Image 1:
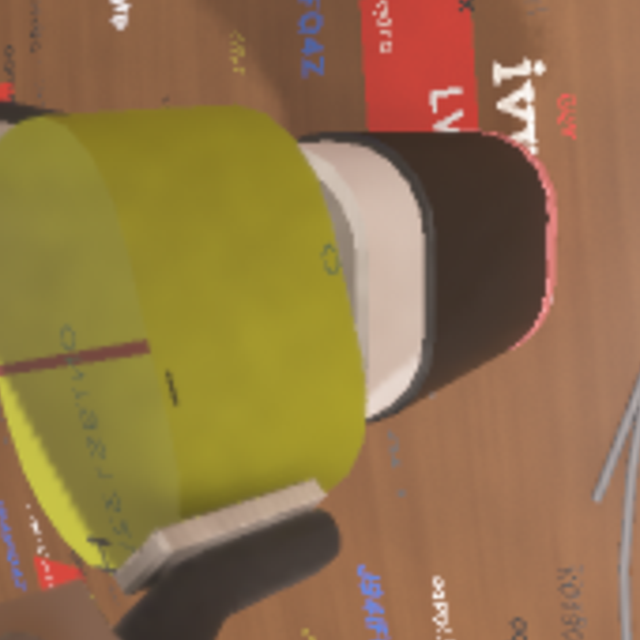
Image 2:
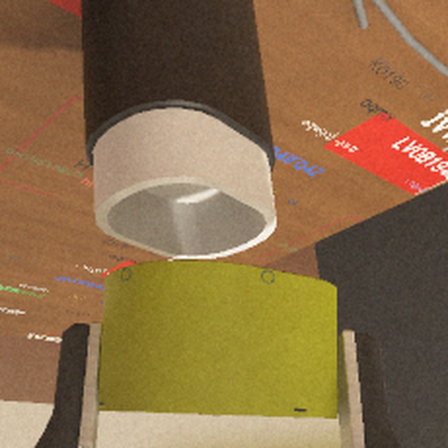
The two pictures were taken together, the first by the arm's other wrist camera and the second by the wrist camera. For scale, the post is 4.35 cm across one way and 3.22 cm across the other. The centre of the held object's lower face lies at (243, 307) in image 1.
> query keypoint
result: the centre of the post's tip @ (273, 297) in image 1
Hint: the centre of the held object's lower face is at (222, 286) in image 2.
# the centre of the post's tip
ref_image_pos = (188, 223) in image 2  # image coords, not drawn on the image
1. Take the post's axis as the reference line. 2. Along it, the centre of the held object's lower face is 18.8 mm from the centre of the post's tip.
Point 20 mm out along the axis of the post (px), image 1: (179, 322)

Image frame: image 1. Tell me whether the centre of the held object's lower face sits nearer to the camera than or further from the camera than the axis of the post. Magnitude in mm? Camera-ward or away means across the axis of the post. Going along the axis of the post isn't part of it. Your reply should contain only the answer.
Nearer, 10.1 mm

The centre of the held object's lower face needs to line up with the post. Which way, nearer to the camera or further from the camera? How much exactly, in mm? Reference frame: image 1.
Further, 10.1 mm
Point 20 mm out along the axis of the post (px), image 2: (195, 307)
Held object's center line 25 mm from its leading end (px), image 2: (219, 410)

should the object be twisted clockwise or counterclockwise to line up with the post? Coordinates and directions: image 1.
clockwise

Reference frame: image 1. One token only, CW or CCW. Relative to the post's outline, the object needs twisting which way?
CW
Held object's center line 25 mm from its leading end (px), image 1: (65, 354)
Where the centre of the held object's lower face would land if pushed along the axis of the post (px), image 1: (329, 284)

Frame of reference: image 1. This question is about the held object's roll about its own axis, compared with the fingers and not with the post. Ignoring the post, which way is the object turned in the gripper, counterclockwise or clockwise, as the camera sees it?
It's turned clockwise in the gripper.

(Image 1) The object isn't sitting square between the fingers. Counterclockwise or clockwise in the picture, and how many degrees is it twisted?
Clockwise, 32°
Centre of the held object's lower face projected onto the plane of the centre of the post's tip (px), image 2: (213, 203)

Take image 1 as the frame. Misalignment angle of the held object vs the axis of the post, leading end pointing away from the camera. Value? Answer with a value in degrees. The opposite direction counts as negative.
-11

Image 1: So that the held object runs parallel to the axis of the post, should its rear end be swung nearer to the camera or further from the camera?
Nearer

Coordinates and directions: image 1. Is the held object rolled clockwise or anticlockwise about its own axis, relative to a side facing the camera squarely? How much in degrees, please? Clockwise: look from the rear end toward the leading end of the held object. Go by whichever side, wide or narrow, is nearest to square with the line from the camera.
Clockwise, 2°
